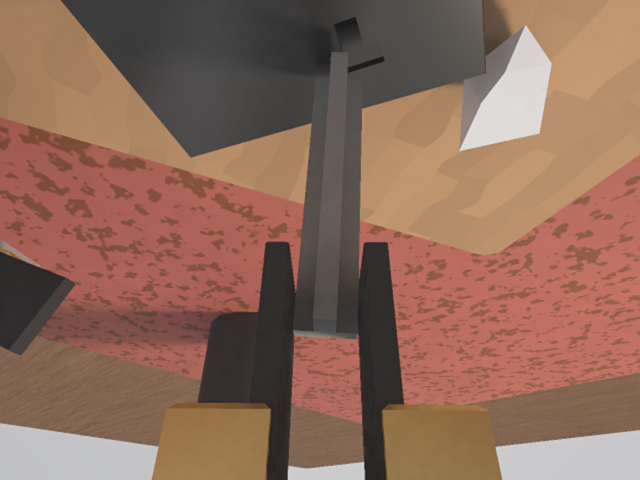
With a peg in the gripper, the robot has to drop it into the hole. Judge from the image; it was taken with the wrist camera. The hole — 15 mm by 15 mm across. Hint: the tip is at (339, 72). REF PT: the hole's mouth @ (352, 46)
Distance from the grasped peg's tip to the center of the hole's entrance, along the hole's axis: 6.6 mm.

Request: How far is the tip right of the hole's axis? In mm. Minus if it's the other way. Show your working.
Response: Tip at (339, 72), hole at (352, 46)
Gap along the axis ≈ 6.6 mm
Pushed straight in, it lands at (338, 59)
Its miss has a component of 13.8 px left
Scale that way ≈ 3.58 px/mm
Offset = 13.8 / 3.58 = 3.9 mm
Answer: -3.9

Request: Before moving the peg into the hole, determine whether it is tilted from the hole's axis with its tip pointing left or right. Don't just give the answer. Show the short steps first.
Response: Tip at (339, 72)
50 mm back along its center line: (330, 232)
If it were straight, that would be at (343, 215)
The difference has a component of 14.7 px left
At about 4.69 px/mm, that's 14.7 / 4.69 = 3.1 mm
Its tail end leans asin(3.1 / 50) = 4° that way, so its tip points right
Answer: right

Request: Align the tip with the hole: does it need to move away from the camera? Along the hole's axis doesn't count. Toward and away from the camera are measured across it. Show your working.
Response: Tip at (339, 72), hole at (352, 46)
Gap along the axis ≈ 6.6 mm
Pushed straight in, it lands at (338, 59)
Its miss has a component of 11.9 px away from the camera
Scale that way ≈ 3.35 px/mm
Offset = 11.9 / 3.35 = 3.6 mm
Answer: no

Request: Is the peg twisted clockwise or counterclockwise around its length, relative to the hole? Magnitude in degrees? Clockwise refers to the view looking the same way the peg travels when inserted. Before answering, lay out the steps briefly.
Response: Across its tip, its midline runs from (315, 72) to (363, 73)
Matched to the hole, that would run from (316, 78) to (362, 66)
So it's rolled about 19° clockwise
Answer: clockwise, 19°

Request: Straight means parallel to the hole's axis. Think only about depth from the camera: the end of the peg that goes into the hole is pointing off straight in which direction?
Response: Toward the camera

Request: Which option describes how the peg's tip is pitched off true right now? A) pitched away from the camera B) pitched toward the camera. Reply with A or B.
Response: B
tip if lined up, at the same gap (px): (353, 59)
